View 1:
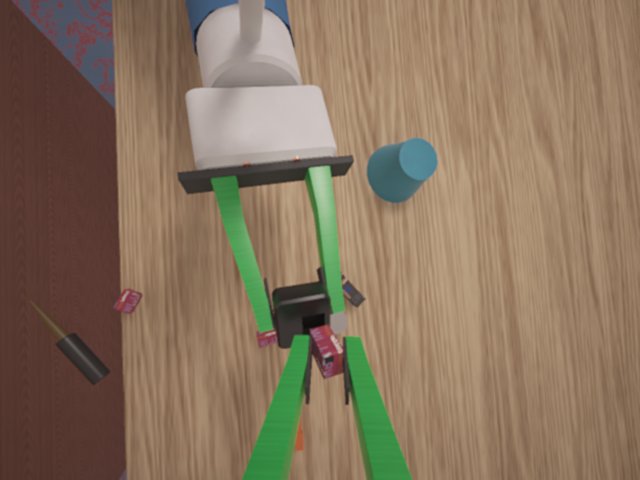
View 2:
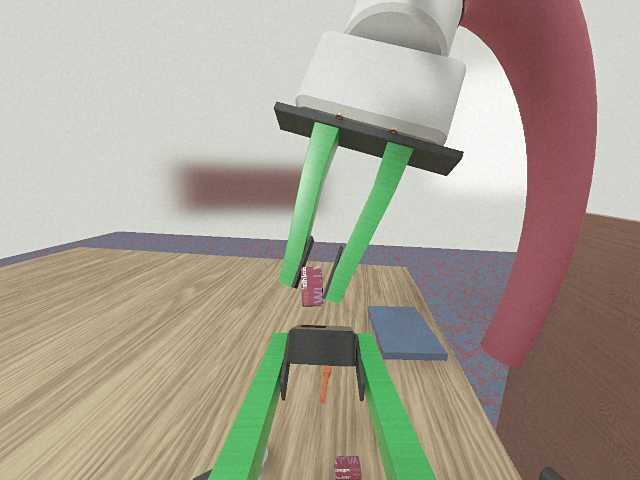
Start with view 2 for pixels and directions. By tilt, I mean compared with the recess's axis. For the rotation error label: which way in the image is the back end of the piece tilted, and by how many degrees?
Left, 5°

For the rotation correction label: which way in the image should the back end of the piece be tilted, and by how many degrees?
Right, 5°

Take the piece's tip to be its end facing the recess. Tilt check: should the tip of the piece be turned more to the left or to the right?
left

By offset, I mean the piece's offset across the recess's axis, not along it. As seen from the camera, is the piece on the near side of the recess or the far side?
near

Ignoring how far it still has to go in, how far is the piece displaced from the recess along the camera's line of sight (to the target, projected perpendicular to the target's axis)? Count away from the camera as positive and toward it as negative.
-2 mm

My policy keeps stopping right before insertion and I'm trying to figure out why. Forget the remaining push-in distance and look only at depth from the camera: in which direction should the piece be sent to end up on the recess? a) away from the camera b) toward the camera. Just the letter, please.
a
